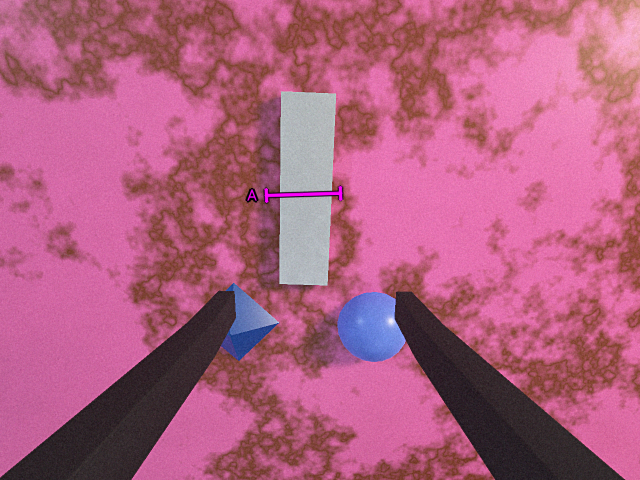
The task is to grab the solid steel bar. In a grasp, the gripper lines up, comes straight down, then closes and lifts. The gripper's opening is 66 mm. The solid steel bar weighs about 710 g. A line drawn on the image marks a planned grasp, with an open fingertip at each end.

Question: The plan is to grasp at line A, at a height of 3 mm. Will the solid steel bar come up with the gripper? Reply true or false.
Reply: true
